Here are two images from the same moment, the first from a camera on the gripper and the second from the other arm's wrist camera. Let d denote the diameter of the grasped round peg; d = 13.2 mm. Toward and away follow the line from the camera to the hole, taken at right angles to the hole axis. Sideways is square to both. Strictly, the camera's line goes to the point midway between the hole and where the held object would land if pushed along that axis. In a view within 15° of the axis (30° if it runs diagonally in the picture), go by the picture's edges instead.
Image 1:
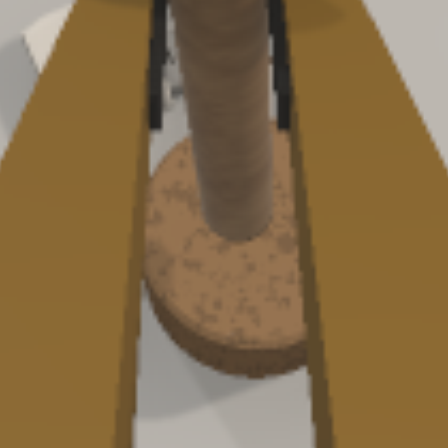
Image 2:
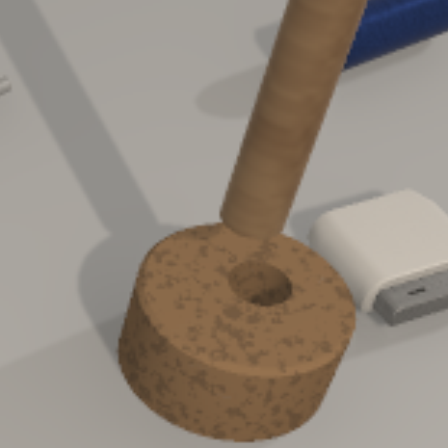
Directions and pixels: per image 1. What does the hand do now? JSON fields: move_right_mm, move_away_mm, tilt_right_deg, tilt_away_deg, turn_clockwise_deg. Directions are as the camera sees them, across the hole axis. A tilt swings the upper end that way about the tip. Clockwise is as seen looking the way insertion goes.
{"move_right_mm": 0.2, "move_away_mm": 6.2, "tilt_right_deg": 2, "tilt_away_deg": 0, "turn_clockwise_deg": 0}
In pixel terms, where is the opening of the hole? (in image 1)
(238, 208)
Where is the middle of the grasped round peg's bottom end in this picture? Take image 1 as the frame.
(237, 205)
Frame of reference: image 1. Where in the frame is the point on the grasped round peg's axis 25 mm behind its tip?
(232, 146)
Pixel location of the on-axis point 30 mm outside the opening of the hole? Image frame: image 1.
(239, 143)
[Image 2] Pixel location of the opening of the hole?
(259, 283)
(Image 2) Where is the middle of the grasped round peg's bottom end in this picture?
(252, 218)
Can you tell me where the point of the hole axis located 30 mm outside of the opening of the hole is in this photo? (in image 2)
(301, 172)
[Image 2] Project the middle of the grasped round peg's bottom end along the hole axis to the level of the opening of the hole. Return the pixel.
(230, 280)
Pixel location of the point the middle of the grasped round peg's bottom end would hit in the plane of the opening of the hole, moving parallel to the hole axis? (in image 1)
(237, 239)
